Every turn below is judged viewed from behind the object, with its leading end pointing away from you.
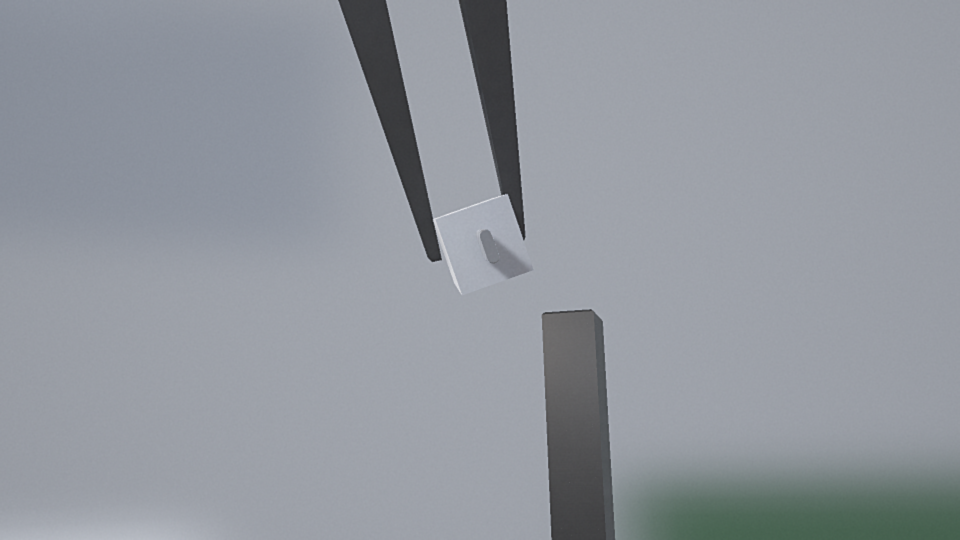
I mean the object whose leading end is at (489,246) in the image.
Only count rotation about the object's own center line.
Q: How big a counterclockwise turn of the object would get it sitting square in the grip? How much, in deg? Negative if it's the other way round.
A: 7.1
